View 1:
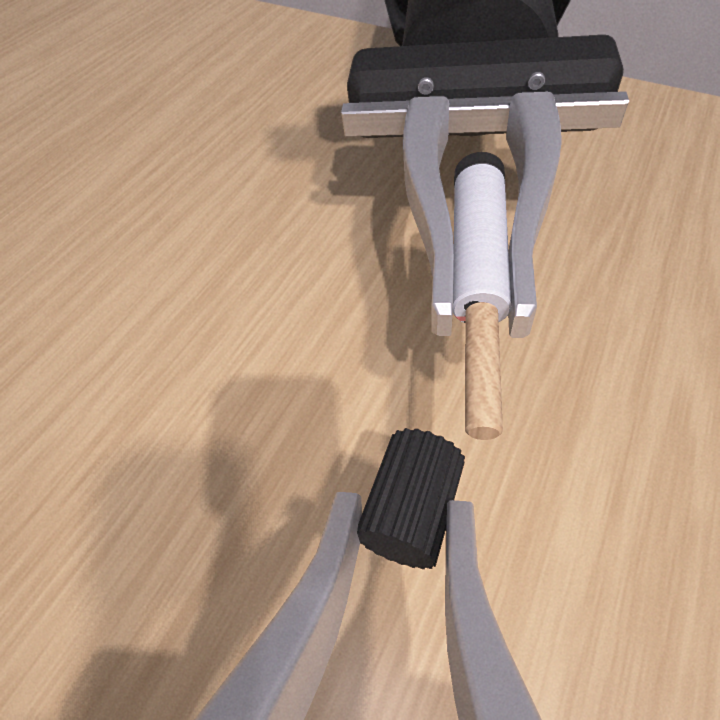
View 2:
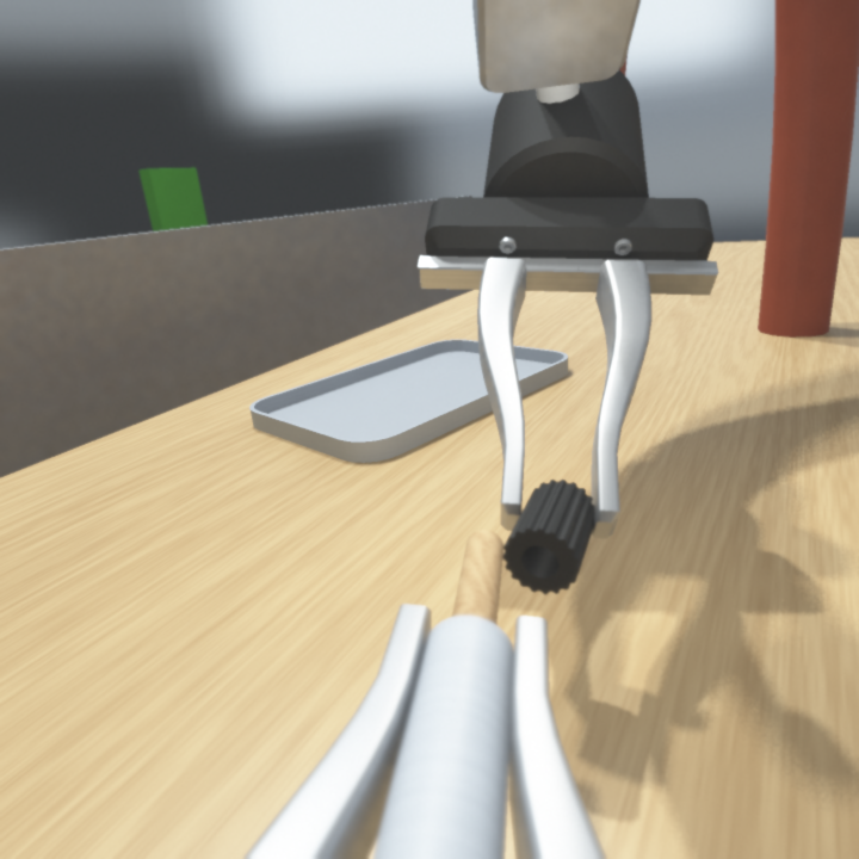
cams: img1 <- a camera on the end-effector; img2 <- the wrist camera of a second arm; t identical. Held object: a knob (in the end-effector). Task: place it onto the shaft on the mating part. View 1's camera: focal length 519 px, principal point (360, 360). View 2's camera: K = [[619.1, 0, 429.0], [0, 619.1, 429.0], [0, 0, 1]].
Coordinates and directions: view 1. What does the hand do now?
Swing the knob's tail end 13.6° right and 4.4° farther from the camera, pivoting on its leading end. Shift the knob 11.7 mm right and 4.1 mm closer to the camera. Then push it straight on.
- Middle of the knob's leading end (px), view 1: (427, 449)
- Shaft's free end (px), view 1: (483, 433)
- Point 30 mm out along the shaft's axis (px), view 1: (486, 588)
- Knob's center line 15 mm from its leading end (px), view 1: (406, 514)
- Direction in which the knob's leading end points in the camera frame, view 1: [0.35, -0.76, 0.54]
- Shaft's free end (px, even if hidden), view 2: (485, 544)
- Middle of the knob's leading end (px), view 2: (539, 562)
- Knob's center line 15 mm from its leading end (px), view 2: (555, 525)
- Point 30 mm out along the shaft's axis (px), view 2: (494, 483)
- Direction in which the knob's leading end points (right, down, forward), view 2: [-0.39, 0.38, -0.84]
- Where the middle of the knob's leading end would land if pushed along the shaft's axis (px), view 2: (539, 568)
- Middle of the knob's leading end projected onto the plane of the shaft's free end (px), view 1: (427, 439)

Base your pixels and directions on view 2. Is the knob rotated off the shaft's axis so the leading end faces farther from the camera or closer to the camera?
Farther
